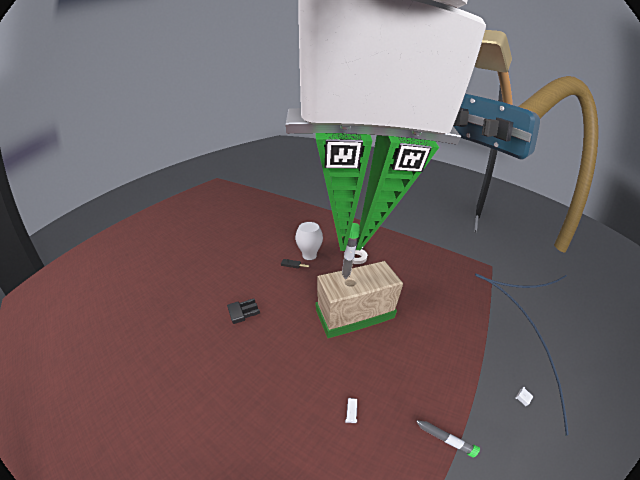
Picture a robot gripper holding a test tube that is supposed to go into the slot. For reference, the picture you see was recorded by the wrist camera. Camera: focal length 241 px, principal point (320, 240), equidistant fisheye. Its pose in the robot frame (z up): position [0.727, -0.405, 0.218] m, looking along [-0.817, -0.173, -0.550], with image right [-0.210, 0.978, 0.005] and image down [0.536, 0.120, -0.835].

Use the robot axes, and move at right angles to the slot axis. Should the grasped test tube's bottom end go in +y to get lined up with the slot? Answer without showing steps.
yes
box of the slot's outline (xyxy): [345, 278, 355, 285]
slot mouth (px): (350, 282)
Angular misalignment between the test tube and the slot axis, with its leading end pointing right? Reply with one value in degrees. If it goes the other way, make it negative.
-3
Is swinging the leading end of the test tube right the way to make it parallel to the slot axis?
yes
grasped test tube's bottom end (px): (345, 278)
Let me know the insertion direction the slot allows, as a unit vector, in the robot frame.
[0.00, 0.00, -1.00]
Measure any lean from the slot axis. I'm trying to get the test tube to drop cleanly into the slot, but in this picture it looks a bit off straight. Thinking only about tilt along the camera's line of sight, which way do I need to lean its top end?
Away from the camera
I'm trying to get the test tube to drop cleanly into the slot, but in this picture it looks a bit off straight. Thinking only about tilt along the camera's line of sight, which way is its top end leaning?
Toward the camera
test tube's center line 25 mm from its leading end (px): (348, 263)
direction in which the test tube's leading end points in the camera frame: [-0.02, 0.69, 0.72]
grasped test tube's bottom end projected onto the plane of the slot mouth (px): (345, 282)
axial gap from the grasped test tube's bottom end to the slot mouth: 5 mm
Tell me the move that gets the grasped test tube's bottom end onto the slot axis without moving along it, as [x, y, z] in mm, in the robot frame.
[-1.1, 5.4, 0.0]
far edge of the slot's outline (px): (350, 278)
